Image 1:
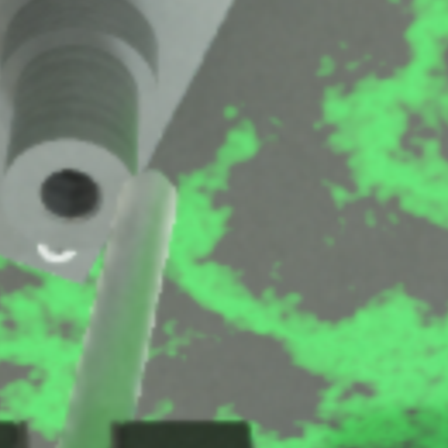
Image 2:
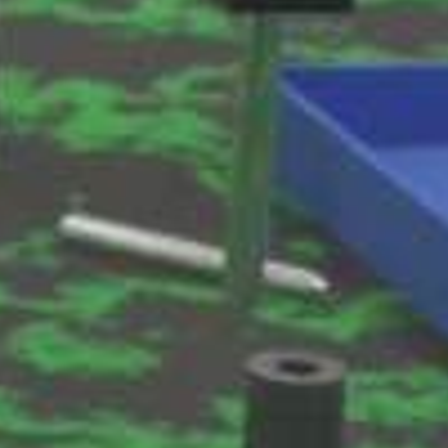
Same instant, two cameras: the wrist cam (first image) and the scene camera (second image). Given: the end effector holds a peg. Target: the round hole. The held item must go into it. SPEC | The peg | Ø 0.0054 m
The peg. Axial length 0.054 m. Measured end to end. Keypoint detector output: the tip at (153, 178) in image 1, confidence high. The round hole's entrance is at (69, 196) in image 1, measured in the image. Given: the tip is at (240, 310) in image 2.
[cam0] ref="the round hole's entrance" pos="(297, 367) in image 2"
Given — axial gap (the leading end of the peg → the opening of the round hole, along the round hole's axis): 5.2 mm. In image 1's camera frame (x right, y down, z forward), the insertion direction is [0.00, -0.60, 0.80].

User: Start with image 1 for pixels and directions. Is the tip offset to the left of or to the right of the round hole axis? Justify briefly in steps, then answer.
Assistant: Tip at (153, 178), round hole at (69, 196)
Gap along the axis ≈ 5.2 mm
Pushed straight in, it lands at (153, 148)
Its miss has a component of 82.1 px to the right
Scale that way ≈ 10.3 px/mm
Offset = 82.1 / 10.3 = 8.0 mm
So: right
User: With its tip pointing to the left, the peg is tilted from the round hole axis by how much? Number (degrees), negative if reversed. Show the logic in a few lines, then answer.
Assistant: Tip at (153, 178)
30 mm back along its center line: (108, 381)
If it were straight, that would be at (149, 384)
The difference has a component of 41.1 px to the left
At about 12.29 px/mm, that's 41.1 / 12.29 = 3.3 mm
Its back end leans asin(3.3 / 30) = 6° that way, so its tip points to the right
So: -6
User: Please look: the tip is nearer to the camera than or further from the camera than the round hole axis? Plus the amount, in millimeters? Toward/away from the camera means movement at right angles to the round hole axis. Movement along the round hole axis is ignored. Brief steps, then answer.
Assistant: Image 1: tip at (153, 178), round hole at (69, 196)
Image 2: tip at (240, 310), round hole at (297, 367)
Let g be the gap along the axis, d the offset away from image 1's camera, and s the offset to the right in image 1
s ≈ 8.0 mm
In image 1 it looks -2.4 mm out along the axis: 0.57 g + 0.82 d - 0.03 s = -2.4
In image 2 it looks 6.8 mm out along the axis: 0.95 g + 0.07 d + 0.3 s = 6.8
Solving: g = 5.1 mm, d = -6.2 mm
So: nearer, 6.2 mm
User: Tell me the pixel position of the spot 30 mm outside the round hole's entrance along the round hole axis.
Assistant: (52, 395)
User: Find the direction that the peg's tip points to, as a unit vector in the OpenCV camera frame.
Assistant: [0.11, -0.59, 0.80]
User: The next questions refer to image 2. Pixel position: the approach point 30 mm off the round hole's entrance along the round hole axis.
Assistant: (310, 144)
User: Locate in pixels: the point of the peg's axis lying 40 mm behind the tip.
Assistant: (264, 25)
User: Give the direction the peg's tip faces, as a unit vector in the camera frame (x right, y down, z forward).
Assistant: [-0.05, 0.96, 0.27]
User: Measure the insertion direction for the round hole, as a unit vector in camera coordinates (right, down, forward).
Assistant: [-0.04, 0.99, 0.16]
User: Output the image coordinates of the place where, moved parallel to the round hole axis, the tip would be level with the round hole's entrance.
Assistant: (238, 347)
